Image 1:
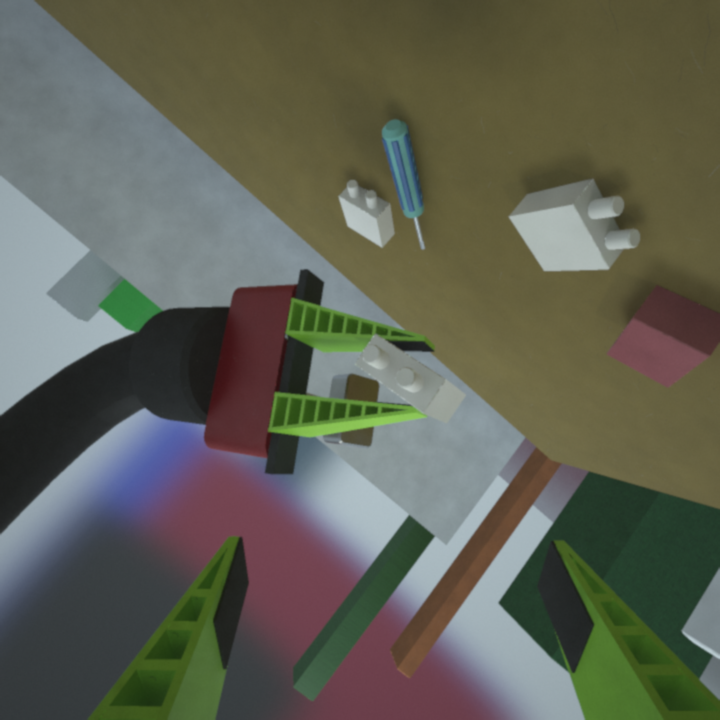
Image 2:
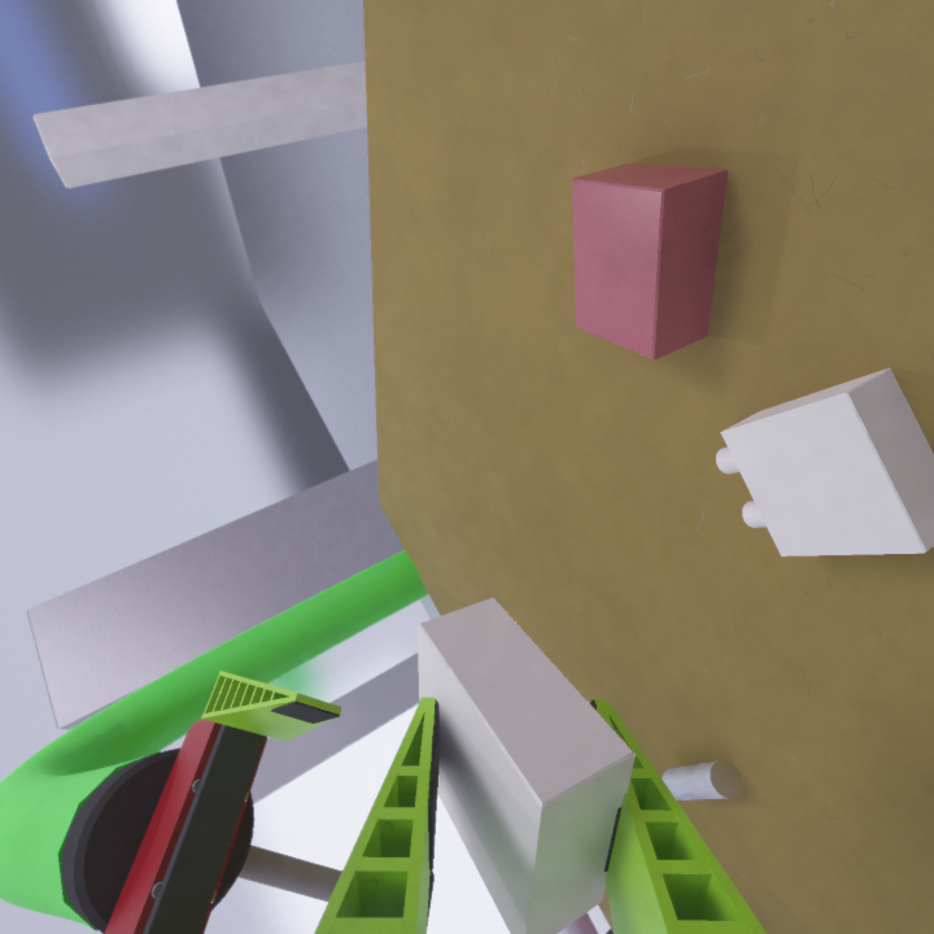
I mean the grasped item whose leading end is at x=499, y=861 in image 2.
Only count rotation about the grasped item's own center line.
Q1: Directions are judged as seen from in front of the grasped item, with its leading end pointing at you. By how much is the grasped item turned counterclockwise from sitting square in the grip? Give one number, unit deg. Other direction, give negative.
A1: -29
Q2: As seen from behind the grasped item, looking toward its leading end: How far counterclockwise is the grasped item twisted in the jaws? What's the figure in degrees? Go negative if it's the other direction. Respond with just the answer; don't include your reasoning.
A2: 29
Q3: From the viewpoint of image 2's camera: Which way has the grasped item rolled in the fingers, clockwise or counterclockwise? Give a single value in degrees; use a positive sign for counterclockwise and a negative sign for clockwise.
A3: 29
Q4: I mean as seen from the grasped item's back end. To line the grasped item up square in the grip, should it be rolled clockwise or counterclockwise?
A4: Clockwise
